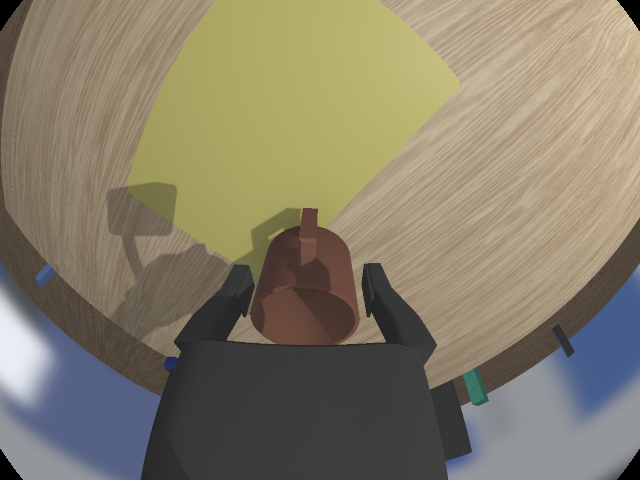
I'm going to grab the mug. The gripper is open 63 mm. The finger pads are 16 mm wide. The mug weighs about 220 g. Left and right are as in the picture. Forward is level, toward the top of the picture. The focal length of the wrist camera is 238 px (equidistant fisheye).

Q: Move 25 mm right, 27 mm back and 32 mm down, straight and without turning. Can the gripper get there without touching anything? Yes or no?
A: No

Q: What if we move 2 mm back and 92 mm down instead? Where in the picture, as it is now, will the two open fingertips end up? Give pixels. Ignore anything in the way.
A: [276, 207] and [347, 206]
